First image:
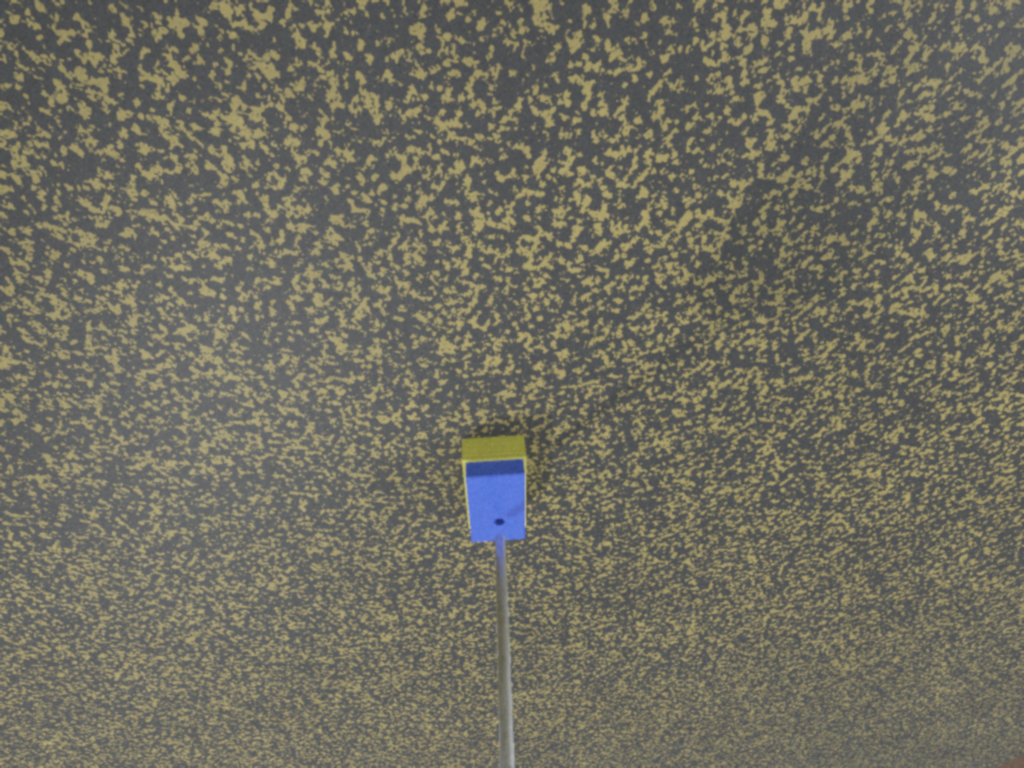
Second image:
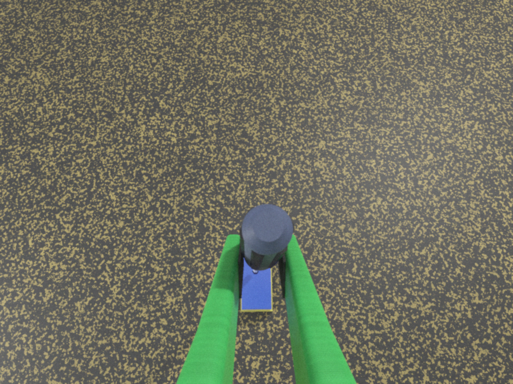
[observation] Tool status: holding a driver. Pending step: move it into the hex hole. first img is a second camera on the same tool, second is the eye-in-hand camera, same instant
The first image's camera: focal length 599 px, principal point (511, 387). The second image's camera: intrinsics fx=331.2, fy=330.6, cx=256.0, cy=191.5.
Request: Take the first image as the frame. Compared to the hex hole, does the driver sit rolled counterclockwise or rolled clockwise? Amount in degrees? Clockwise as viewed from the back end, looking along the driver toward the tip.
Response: Unclear from this view: somewhere between 20.0° clockwise and 16.0° counterclockwise. I'd look again from closer, or from another side.

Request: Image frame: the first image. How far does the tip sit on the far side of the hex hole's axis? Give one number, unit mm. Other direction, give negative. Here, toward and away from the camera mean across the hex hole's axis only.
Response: -0.1

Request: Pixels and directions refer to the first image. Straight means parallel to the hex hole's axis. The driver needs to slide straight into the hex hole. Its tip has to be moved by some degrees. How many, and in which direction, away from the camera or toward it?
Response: 3.3 degrees, toward the camera.

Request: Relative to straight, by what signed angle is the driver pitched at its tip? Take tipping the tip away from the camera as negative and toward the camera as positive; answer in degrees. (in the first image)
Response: -3.3°

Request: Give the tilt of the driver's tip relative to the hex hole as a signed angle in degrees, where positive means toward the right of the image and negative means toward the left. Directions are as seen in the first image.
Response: +1.8°

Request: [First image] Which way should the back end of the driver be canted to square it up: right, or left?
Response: It should be canted right.
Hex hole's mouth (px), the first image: (499, 522)
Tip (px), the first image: (499, 536)
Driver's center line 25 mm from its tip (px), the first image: (501, 600)
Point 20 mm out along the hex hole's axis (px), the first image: (502, 571)
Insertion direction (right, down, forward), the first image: [-0.07, -0.64, 0.76]
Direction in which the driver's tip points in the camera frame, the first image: [-0.04, -0.60, 0.80]
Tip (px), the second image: (255, 270)
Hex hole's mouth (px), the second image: (255, 271)
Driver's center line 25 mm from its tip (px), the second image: (256, 266)
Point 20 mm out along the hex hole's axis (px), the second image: (255, 266)
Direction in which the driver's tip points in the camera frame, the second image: [-0.03, 0.31, 0.95]
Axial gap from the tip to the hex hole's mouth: 6.2 mm
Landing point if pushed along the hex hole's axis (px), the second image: (255, 271)
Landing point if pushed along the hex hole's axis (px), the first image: (498, 521)

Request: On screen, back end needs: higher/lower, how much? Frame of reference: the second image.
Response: Higher, 3.2°

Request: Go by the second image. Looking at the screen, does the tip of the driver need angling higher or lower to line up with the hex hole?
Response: Lower
